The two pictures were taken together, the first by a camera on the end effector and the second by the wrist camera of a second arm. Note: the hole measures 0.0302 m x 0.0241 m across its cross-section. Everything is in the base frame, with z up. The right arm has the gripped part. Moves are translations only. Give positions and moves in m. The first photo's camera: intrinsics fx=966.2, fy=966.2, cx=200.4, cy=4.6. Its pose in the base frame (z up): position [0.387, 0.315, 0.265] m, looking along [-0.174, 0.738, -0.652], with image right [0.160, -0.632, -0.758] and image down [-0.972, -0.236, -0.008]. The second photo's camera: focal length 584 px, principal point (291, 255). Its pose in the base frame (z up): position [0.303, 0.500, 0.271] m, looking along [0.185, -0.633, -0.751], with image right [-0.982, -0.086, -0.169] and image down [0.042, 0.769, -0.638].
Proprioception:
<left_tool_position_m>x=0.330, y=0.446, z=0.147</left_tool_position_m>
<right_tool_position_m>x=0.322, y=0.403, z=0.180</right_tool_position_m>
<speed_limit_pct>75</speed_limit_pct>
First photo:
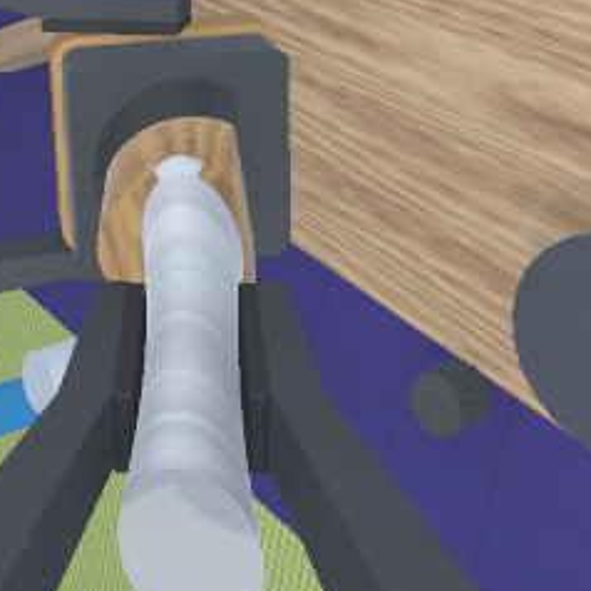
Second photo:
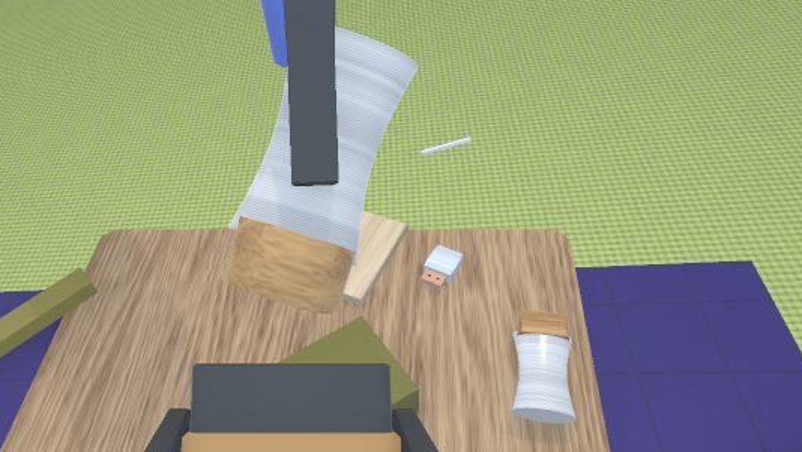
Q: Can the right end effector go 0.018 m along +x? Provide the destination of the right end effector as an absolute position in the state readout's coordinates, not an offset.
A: x=0.340, y=0.403, z=0.180
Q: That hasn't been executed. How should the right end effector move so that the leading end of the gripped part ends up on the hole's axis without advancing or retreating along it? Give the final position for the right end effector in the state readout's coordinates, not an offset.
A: x=0.319, y=0.402, z=0.178
